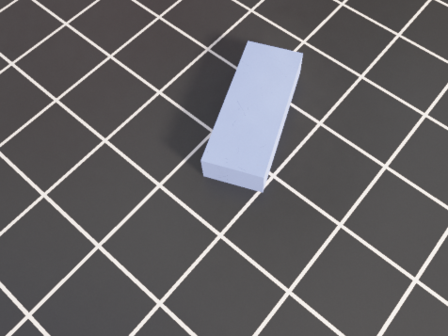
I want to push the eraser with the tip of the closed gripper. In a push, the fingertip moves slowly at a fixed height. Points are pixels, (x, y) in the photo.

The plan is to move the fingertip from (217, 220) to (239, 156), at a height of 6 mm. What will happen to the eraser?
It slides along with almost no turn.
